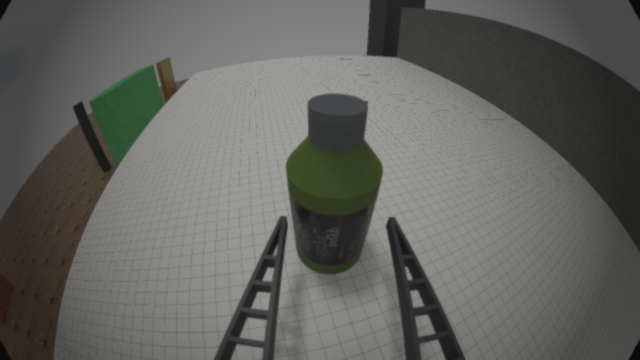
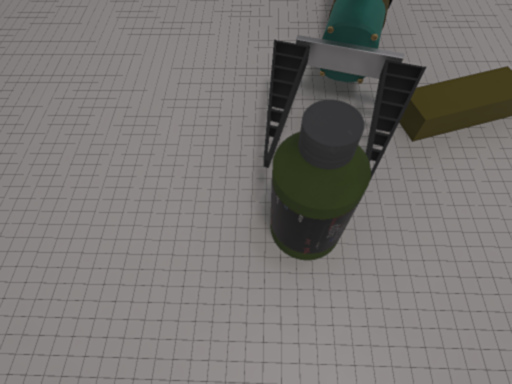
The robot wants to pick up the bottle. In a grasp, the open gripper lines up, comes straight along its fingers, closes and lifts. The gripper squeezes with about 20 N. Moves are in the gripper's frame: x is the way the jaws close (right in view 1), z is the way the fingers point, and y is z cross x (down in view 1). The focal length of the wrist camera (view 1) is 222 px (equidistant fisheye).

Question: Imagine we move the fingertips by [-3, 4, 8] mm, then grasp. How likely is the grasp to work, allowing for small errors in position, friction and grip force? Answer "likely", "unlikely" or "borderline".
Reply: likely

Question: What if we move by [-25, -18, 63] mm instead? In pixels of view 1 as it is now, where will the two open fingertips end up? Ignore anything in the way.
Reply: [263, 140] and [342, 140]

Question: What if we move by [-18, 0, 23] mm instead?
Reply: [265, 193] and [354, 194]

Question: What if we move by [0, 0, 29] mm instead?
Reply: [291, 188] and [379, 189]

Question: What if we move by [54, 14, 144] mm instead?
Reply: [351, 128] and [402, 130]

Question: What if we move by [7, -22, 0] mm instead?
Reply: [295, 194] and [407, 195]

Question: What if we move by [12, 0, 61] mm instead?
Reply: [311, 161] and [386, 162]
